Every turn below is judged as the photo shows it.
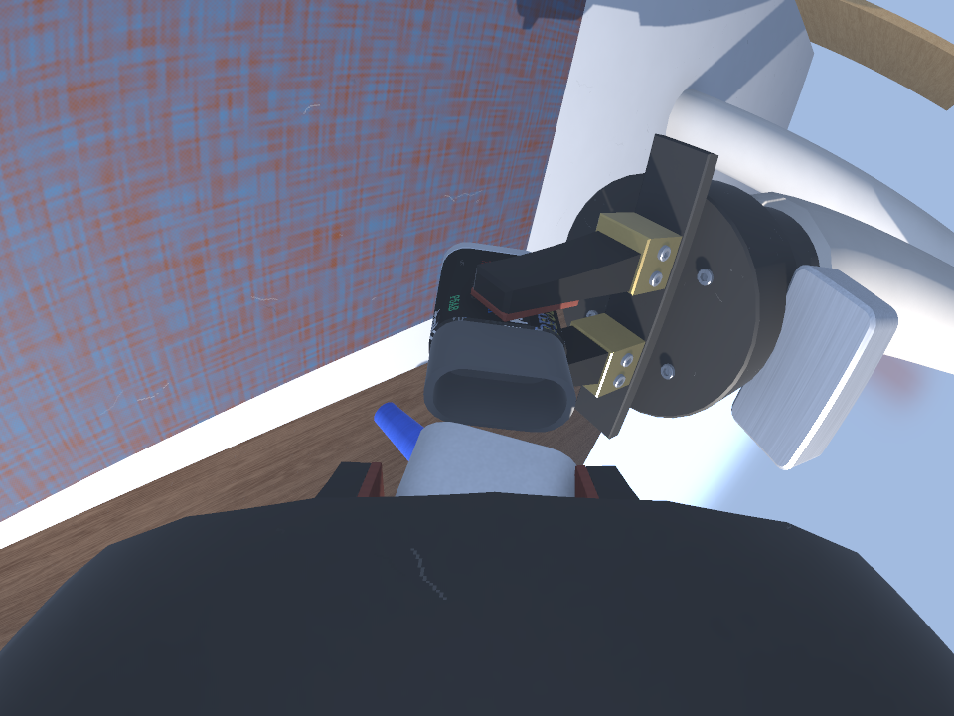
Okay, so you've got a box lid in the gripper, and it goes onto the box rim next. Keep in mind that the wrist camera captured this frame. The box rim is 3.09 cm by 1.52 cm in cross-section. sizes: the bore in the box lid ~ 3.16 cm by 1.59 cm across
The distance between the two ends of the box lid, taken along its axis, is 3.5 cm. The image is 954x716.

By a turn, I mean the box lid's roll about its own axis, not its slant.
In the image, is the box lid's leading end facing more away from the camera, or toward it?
away
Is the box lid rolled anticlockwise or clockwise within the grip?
clockwise
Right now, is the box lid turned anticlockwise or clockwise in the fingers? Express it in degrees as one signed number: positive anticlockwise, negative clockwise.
-7
